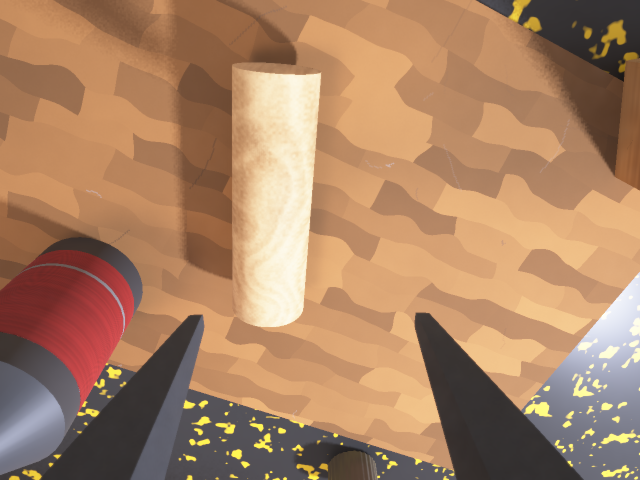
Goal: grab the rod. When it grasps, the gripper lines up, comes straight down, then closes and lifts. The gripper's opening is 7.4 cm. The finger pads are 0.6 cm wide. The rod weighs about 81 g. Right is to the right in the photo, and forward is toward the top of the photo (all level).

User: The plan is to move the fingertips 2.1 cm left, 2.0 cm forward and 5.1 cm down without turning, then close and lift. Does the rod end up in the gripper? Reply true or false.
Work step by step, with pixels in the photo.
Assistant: Open fingertips: (172, 212) and (346, 211)
Their height above the table: 4.4 cm
Way in: clear.
Between the pads: nothing. They close 0.6 cm short of it.
Answer: false
